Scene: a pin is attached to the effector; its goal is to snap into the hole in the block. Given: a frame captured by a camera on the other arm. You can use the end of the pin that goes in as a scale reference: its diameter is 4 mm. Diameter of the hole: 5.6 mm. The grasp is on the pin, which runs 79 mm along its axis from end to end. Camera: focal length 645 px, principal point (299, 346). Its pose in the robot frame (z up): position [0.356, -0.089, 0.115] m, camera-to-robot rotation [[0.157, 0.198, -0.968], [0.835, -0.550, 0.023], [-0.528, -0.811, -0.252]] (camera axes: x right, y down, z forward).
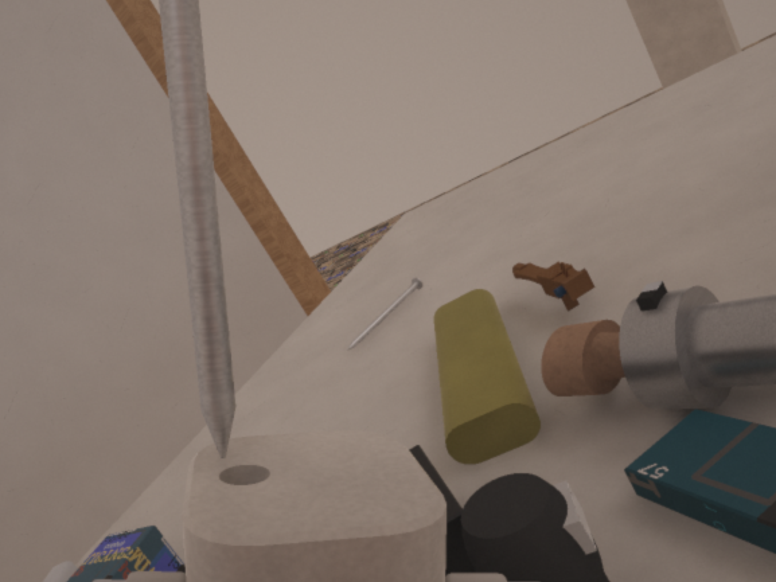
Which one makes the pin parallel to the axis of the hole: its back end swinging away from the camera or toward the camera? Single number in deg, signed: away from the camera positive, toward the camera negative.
0

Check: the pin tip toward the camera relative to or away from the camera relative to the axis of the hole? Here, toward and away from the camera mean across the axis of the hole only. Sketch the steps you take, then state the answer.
Tip at (223, 457), hole at (244, 474)
Gap along the axis ≈ 0.2 mm
Pushed straight in, it lands at (223, 458)
Its miss has a component of 17.2 px away from the camera
Scale that way ≈ 3.37 px/mm
Offset = 17.2 / 3.37 = 5.1 mm
Answer: Away

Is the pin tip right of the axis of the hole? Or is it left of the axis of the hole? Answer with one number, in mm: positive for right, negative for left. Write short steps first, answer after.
Tip at (223, 457), hole at (244, 474)
Gap along the axis ≈ 0.2 mm
Pushed straight in, it lands at (223, 458)
Its miss has a component of 20.4 px left
Scale that way ≈ 8.89 px/mm
Offset = 20.4 / 8.89 = 2.3 mm
Answer: -2.3

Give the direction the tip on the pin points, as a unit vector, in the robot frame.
[0.01, -0.48, -0.88]

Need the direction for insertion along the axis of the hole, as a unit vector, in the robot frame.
[0.00, -0.51, -0.86]

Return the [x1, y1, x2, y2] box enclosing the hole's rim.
[219, 464, 270, 485]

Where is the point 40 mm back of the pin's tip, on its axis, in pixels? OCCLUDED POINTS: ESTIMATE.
(188, 96)

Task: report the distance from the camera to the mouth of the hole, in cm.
7.2 cm

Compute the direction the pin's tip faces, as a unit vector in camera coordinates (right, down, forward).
[0.07, 0.98, 0.20]

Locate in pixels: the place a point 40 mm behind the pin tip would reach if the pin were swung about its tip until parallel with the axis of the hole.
(202, 95)

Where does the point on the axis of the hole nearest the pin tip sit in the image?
(244, 473)
